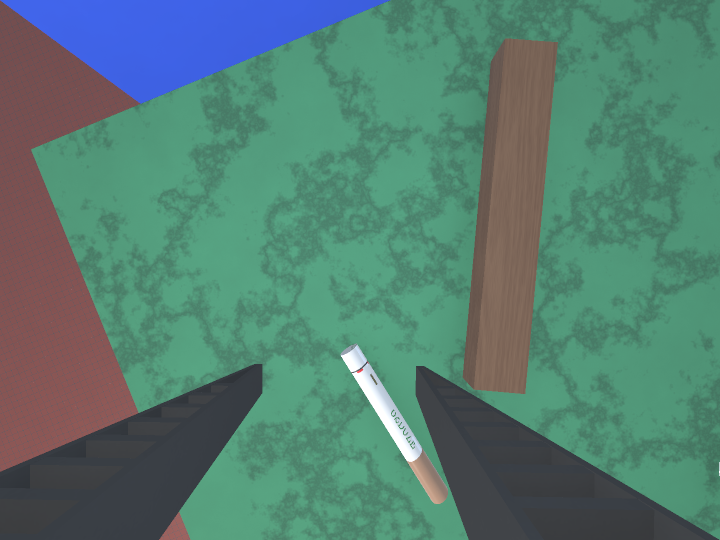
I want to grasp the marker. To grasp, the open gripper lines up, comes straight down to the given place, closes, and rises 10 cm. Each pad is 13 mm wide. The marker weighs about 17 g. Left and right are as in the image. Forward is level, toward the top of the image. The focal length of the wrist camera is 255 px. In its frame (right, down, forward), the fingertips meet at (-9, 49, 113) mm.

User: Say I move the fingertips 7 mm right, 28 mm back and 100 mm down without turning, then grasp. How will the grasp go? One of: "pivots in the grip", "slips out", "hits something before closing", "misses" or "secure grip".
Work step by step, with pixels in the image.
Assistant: Open fingertips: (317, 359) and (398, 360)
Their height above the table: 4 mm
Way in: clear.
The fingers overlap it by 13 mm from their tips.
Width at the pads: 26 mm
Once gripped, the pads press on it head-on.
Weight: about 17 g
Center of mass: (394, 422), 59 mm horizontally from the middle of where it's gripped
The pads can hold that.
Answer: secure grip

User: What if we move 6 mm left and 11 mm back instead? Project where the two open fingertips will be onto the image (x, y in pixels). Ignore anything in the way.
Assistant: (248, 402) and (401, 404)

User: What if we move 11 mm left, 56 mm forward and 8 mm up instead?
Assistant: (226, 252) and (392, 253)

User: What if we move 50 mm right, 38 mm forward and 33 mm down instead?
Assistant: (371, 287) and (492, 288)

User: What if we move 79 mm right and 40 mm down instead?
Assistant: (419, 350) and (534, 351)

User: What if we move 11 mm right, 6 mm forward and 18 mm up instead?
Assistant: (273, 382) and (456, 384)

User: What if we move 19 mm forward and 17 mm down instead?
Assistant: (275, 327) and (408, 329)

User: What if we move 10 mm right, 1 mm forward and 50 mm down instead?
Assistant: (308, 343) and (414, 344)
